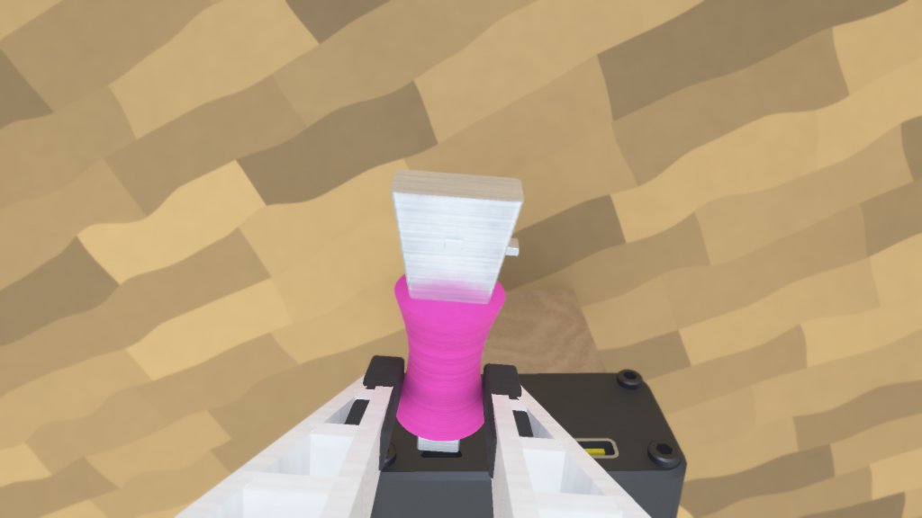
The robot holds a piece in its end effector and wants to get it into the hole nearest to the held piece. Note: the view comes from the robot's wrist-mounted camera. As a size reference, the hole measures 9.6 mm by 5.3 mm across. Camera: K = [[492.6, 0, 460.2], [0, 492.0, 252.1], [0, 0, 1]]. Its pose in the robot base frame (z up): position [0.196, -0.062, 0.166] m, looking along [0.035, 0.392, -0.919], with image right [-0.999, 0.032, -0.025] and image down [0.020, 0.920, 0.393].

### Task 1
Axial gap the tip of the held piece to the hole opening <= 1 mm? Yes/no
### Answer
No
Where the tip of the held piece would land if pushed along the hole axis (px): (439, 463)

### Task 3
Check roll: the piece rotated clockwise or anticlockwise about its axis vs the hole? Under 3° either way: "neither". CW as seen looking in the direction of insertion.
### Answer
neither

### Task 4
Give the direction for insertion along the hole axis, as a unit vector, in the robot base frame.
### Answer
[0.00, 1.00, 0.00]
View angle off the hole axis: 45°
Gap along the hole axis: 6.3 mm

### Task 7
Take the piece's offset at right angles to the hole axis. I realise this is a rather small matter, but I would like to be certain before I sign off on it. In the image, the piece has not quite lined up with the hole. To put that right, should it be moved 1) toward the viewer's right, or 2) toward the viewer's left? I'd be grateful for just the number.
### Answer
1

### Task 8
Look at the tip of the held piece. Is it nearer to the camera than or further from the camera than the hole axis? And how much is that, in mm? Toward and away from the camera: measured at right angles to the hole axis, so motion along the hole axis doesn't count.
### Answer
Nearer, 4.3 mm

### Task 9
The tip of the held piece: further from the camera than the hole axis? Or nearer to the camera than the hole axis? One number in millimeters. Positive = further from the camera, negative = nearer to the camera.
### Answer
-4.3
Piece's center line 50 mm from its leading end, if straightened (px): (424, 232)

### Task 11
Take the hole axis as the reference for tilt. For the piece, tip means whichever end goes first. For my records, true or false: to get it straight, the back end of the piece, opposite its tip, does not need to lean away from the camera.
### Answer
False

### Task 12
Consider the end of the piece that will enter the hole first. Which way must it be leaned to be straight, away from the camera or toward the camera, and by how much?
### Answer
Toward the camera, 11°

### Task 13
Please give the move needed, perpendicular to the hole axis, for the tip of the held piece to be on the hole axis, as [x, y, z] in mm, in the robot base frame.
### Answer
[-0.2, 0.0, -4.3]
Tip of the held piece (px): (438, 442)

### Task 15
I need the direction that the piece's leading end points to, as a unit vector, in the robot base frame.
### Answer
[0.11, 0.98, -0.17]

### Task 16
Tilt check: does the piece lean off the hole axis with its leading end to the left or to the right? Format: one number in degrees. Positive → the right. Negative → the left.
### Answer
-5
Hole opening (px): (442, 449)
